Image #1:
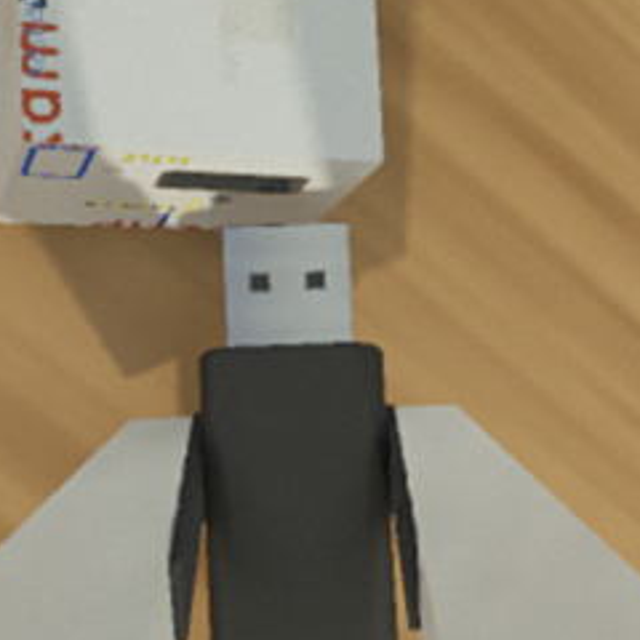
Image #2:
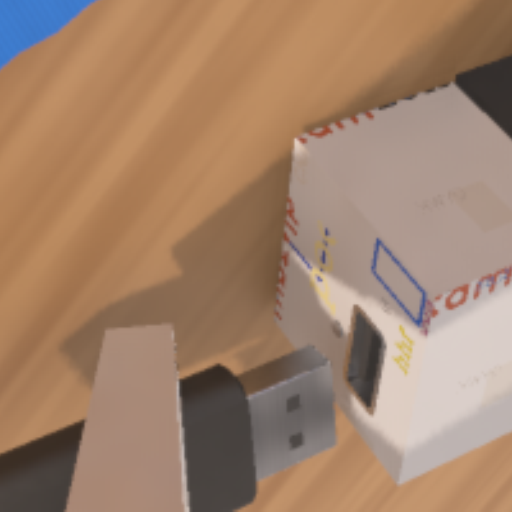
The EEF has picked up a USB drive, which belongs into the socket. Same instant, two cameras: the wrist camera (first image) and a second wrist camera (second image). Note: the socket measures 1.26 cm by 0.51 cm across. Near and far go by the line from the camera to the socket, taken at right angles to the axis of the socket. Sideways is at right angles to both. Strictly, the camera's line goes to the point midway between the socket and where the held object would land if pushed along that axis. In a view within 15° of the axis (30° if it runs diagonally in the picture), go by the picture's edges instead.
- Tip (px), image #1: [285, 229]
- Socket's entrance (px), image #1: [232, 182]
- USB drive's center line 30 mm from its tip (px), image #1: [299, 536]
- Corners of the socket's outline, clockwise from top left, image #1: [171, 171], [303, 178], [289, 192], [161, 186]
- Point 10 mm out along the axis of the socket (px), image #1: [236, 284]
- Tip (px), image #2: [324, 394]
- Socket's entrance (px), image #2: [364, 360]
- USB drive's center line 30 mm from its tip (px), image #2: [100, 492]
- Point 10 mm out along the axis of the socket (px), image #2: [292, 391]
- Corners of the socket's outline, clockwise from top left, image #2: [357, 309], [382, 339], [370, 410], [346, 379]
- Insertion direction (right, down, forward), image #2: [0.88, -0.23, 0.41]
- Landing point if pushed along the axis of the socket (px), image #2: [352, 382]
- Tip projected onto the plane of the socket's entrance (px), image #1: [283, 188]
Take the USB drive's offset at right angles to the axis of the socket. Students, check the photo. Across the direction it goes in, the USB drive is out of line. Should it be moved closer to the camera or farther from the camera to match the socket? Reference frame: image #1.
Closer
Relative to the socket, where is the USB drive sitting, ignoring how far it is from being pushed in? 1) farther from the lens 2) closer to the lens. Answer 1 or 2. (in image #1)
1
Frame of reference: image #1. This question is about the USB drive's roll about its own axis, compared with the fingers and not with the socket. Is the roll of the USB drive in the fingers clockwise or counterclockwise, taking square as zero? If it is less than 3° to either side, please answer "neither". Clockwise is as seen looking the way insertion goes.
neither
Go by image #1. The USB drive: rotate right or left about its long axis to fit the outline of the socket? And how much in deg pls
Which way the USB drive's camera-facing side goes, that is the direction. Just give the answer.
Right, 16.6°
